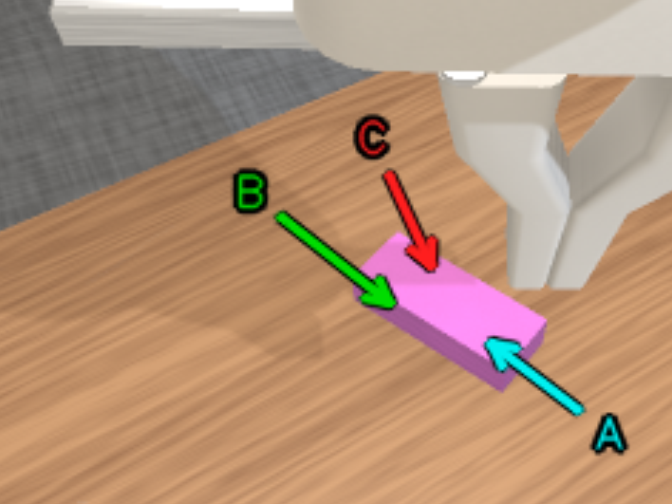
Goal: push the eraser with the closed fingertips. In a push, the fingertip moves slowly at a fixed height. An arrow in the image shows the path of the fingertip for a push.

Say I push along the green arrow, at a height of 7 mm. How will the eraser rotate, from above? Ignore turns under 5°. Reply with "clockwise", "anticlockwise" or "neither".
anticlockwise
